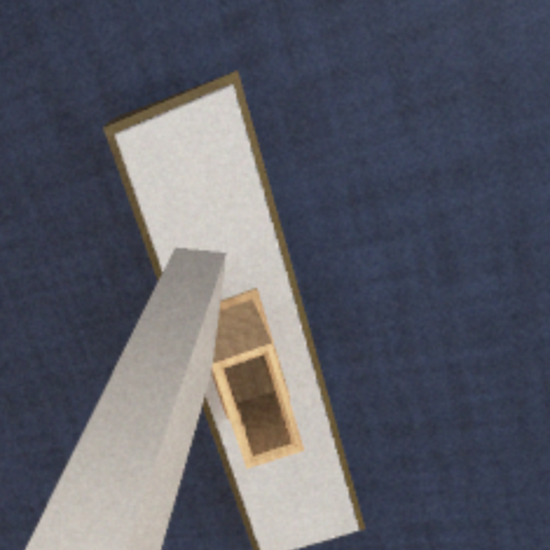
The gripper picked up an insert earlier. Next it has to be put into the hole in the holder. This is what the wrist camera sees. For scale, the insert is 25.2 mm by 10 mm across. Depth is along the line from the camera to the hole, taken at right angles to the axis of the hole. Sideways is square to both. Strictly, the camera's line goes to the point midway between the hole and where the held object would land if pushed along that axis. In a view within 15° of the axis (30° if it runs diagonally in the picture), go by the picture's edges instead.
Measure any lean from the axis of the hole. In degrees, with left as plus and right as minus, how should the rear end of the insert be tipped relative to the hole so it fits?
-13°
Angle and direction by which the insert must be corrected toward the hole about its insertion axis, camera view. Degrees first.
24° counterclockwise
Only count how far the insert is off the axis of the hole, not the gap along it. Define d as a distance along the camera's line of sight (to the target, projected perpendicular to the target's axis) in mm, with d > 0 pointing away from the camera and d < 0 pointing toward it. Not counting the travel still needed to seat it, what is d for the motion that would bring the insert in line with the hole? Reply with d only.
37.8
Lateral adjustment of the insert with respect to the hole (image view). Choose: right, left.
Right
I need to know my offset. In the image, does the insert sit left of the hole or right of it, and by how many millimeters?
Left of it, 7.3 mm
